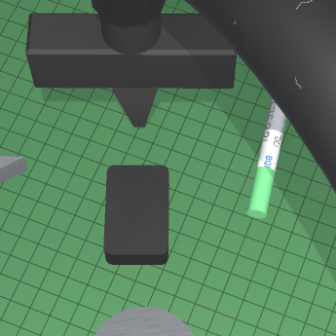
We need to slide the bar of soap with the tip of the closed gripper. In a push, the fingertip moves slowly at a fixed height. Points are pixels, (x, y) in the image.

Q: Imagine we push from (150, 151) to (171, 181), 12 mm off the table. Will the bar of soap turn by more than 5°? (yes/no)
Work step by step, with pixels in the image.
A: In the image, it goes mostly down.
The center of mass is at (137, 214).
The push's line passes right of the center of mass.
Pushing down, right of the center of mass, turns it clockwise.
Answer: yes
